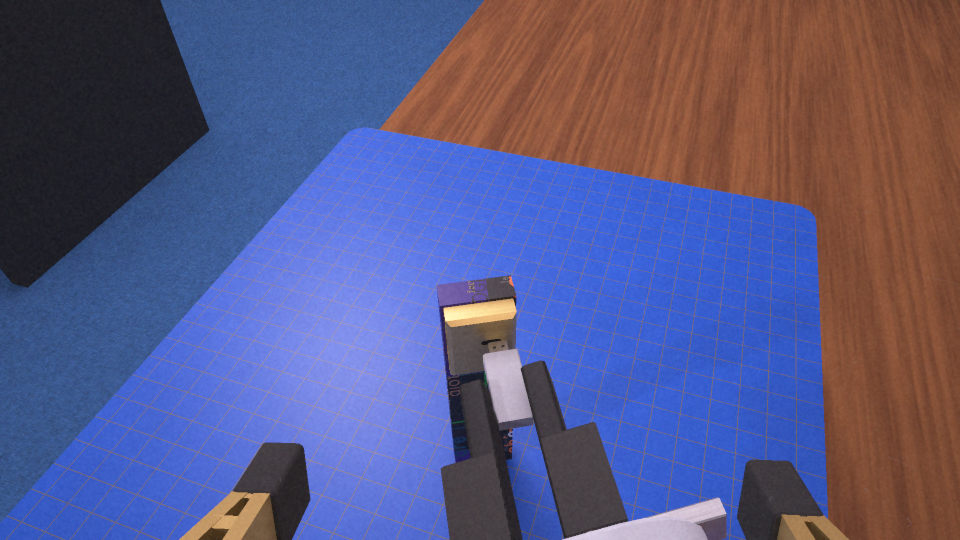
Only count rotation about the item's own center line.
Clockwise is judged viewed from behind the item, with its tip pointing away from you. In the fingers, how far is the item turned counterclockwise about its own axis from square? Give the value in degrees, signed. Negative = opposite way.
-14

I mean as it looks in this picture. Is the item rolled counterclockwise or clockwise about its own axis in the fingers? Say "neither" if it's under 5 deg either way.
clockwise
